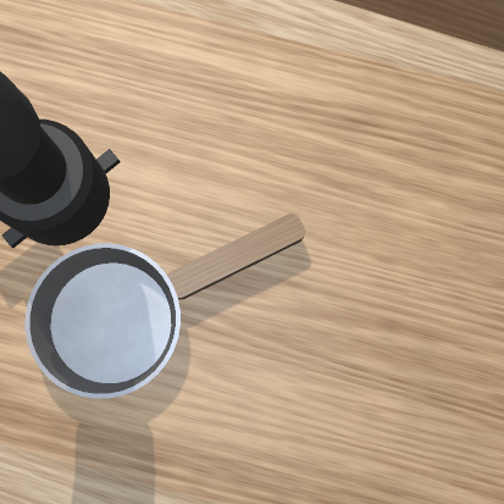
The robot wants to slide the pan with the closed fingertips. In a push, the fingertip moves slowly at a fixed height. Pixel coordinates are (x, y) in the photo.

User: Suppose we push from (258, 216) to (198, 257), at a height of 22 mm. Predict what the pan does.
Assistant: It slides along with almost no turn.

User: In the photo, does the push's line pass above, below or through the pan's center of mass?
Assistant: Through it

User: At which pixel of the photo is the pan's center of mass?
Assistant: (121, 315)
